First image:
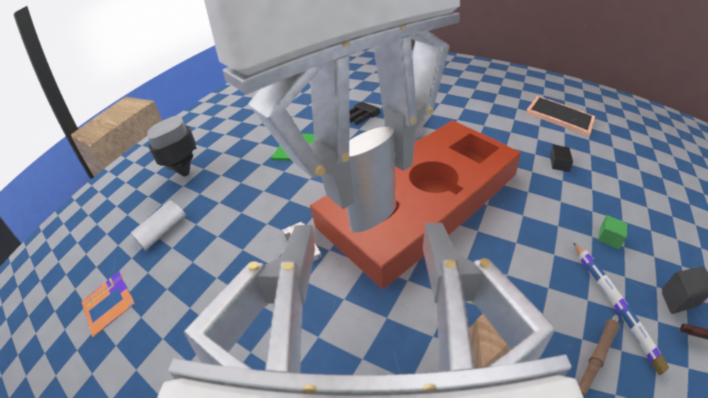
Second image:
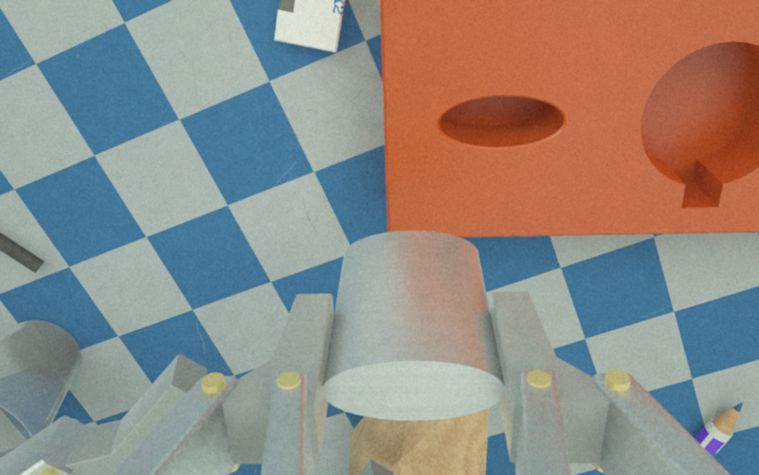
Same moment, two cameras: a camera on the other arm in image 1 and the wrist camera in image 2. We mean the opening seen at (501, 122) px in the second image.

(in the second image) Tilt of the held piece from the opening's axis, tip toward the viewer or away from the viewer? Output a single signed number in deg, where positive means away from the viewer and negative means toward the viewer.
0
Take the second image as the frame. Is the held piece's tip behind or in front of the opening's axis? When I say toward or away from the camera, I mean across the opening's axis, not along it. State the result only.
Behind
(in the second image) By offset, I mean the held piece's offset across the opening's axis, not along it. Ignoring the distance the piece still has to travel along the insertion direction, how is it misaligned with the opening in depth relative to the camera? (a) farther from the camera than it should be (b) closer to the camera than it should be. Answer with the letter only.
a
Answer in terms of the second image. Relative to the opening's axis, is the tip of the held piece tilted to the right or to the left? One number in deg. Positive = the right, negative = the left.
0
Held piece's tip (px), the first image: [373, 216]
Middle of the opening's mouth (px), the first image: [381, 212]
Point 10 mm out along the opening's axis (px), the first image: [380, 204]
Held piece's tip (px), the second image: [410, 255]
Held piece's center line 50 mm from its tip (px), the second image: [412, 362]
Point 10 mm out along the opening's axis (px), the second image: [505, 133]
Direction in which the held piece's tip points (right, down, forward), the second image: [0.03, -0.46, 0.89]
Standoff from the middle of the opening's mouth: 37 mm
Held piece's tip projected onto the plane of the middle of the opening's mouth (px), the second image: [409, 202]
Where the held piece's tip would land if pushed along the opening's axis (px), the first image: [376, 250]
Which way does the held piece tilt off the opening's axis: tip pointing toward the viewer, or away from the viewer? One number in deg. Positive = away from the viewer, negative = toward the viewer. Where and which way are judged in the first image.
0
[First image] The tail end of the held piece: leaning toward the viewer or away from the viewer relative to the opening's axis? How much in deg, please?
0°
